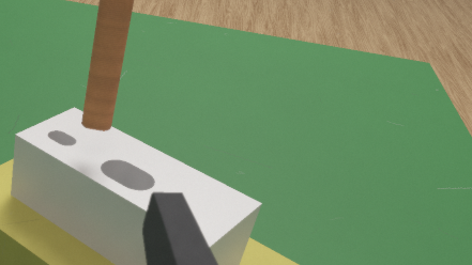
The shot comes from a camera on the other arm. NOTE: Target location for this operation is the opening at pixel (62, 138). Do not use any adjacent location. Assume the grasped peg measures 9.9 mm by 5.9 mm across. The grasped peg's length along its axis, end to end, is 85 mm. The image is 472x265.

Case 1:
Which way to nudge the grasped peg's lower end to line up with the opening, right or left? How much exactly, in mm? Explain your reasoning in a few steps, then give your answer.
Tip at (96, 126), opening at (62, 138)
Gap along the axis ≈ 11.7 mm
Pushed straight in, it lands at (91, 155)
Its miss has a component of 31.5 px right
Scale that way ≈ 2.87 px/mm
Offset = 31.5 / 2.87 = 11.0 mm
Answer: 11.0 mm left

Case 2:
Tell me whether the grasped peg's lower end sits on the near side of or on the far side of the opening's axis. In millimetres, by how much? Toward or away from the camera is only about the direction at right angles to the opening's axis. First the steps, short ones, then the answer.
Tip at (96, 126), opening at (62, 138)
Gap along the axis ≈ 11.7 mm
Pushed straight in, it lands at (91, 155)
Its miss has a component of 13.4 px to the near side
Scale that way ≈ 1.51 px/mm
Offset = 13.4 / 1.51 = 8.9 mm
Answer: 8.9 mm to the near side

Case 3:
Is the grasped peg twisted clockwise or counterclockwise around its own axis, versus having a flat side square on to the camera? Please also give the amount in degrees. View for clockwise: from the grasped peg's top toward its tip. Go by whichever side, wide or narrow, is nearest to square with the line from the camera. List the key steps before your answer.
Across its tip, its midline runs from (83, 124) to (109, 128)
Square to the camera, that would run from (82, 124) to (109, 128)
So it's rolled about 1° clockwise
Answer: 1 deg clockwise

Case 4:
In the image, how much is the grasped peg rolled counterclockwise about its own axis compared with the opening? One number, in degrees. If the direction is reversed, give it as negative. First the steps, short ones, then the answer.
Across its tip, its midline runs from (83, 124) to (109, 128)
Matched to the opening, that would run from (86, 121) to (106, 131)
So it's rolled about 33° counterclockwise
Answer: 33

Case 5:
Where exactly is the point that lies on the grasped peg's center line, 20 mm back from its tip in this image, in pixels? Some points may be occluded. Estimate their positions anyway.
(105, 71)

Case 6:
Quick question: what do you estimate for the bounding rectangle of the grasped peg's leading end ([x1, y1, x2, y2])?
[82, 121, 109, 131]

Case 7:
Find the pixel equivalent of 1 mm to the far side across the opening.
1.5

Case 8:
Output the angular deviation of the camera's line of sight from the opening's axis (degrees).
59

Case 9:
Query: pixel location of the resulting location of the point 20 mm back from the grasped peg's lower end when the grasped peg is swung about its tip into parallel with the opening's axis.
(105, 71)

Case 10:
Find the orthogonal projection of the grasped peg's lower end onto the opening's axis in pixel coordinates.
(65, 109)
